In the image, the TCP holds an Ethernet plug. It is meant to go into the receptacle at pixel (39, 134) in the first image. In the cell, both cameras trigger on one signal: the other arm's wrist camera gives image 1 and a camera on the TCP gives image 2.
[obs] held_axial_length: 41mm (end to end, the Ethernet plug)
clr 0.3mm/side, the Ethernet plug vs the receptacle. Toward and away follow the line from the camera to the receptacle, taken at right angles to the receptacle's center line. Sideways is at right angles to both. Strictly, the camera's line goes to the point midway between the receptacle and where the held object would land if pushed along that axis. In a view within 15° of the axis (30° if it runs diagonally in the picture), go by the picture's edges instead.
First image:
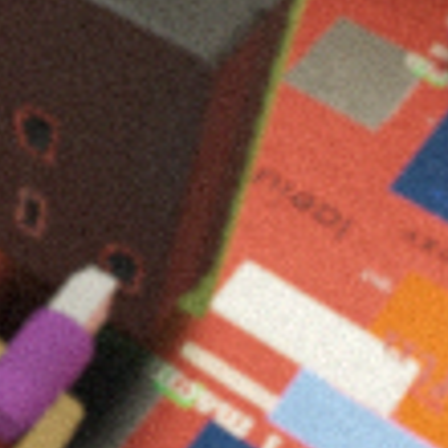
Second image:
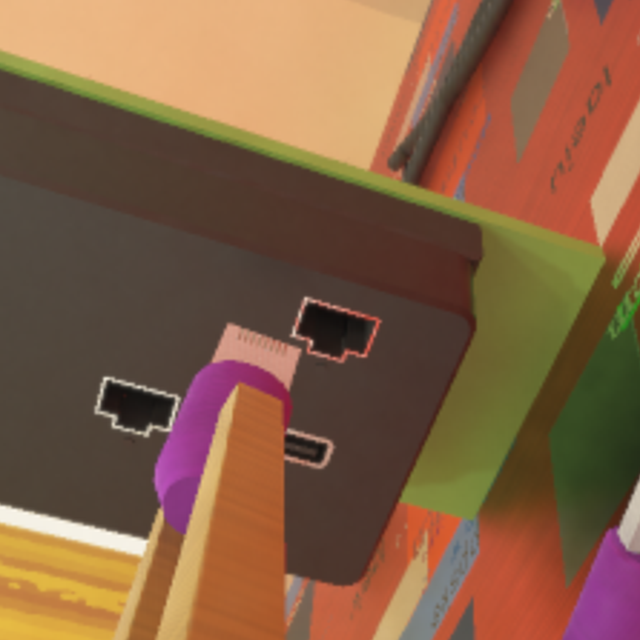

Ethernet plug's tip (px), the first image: (98, 290)
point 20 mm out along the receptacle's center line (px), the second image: (115, 477)
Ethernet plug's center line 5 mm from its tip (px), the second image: (253, 368)
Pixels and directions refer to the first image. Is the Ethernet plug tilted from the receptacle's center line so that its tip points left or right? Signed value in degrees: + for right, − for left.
-2
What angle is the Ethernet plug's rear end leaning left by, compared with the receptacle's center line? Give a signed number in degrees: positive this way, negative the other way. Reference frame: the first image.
-2
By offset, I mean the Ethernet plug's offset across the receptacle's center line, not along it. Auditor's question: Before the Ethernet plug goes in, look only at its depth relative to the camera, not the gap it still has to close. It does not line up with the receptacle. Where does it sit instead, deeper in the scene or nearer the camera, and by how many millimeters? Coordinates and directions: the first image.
Deeper in the scene, 3.8 mm
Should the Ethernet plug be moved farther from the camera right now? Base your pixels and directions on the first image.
No
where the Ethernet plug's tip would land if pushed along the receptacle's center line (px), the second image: (269, 295)
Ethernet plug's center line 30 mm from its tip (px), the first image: (26, 382)
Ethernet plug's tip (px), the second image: (258, 352)
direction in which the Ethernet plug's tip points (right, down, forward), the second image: [0.02, -0.53, 0.85]
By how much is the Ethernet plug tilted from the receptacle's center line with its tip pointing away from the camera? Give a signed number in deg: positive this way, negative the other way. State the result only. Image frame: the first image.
6
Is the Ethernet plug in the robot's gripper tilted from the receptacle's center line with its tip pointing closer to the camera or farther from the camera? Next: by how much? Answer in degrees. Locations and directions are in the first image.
farther, 6 degrees
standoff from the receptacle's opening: 17.0 mm
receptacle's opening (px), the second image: (137, 404)
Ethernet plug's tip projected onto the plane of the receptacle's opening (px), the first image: (140, 242)
